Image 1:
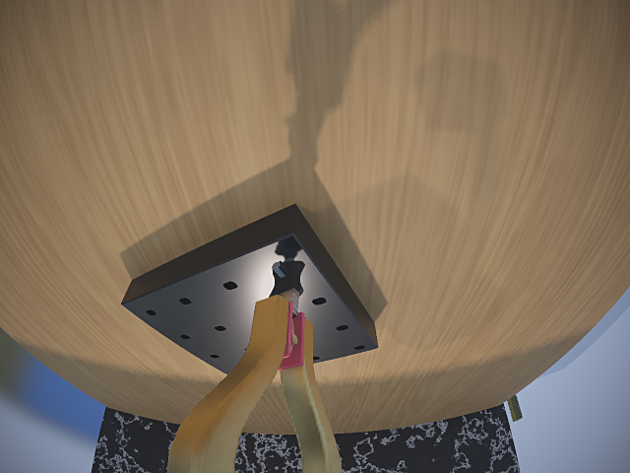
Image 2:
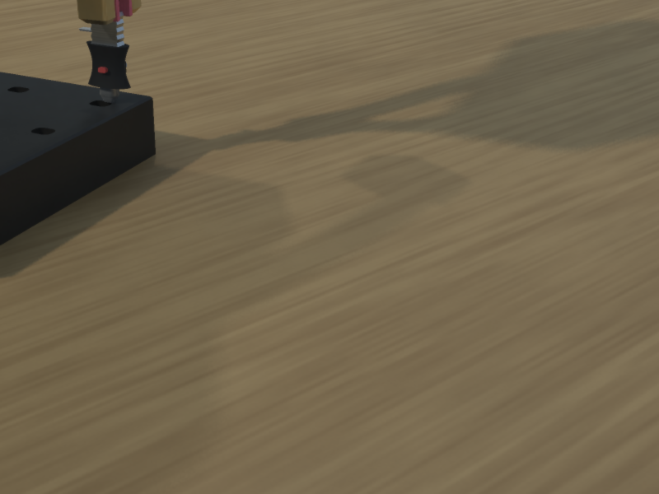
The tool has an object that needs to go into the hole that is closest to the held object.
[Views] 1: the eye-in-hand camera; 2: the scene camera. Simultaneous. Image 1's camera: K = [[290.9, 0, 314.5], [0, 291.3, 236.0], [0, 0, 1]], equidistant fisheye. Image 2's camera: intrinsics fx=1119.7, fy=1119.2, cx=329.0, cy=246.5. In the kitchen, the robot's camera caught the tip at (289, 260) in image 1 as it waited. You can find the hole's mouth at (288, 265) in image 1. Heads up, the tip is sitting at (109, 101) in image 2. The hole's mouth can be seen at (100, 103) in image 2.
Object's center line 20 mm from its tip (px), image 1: (285, 292)
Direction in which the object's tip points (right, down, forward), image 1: [0.01, -0.62, 0.78]
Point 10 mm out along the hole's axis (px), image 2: (98, 76)
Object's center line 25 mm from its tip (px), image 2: (107, 33)
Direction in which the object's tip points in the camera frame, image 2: [-0.04, 0.92, 0.38]
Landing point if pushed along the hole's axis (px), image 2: (110, 102)
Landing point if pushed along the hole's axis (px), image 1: (289, 259)

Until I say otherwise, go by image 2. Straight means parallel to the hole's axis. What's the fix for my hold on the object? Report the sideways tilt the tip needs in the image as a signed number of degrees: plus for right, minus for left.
2°

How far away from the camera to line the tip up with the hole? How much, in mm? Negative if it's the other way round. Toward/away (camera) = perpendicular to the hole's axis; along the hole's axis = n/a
-1

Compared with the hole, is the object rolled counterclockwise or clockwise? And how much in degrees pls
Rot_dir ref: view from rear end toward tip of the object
Counterclockwise, 3°

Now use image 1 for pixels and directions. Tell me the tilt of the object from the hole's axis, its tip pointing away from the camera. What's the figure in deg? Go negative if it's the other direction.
3

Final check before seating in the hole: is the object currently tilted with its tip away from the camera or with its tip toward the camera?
It is tilted with its tip 3° away from the camera.
